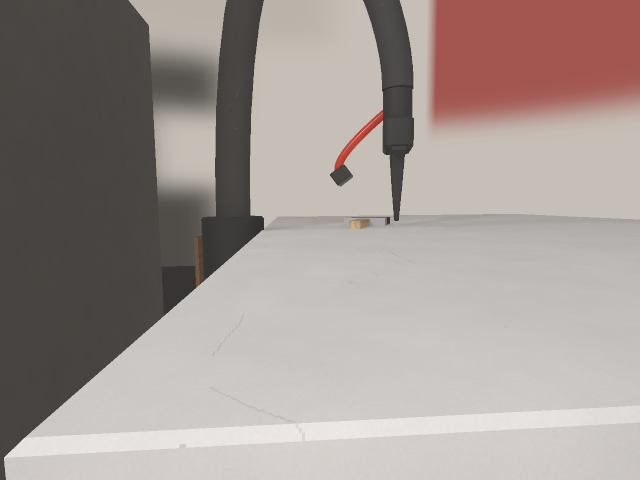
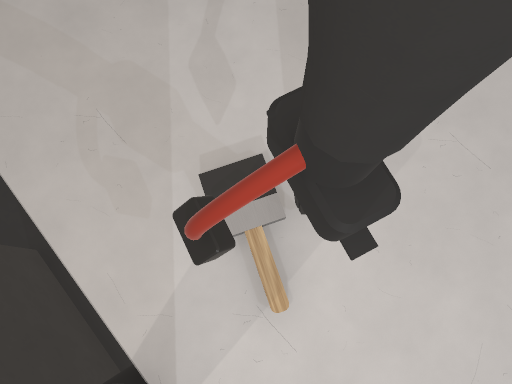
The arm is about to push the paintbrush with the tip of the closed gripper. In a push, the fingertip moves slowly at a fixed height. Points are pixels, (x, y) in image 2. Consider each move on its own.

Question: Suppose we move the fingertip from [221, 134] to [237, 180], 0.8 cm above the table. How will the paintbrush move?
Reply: It slides along with almost no turn.

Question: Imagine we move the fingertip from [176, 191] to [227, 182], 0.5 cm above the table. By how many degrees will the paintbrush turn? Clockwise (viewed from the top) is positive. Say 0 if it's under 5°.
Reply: 16

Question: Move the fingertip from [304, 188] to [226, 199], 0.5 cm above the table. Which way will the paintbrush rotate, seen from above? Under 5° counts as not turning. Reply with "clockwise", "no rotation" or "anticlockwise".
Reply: anticlockwise
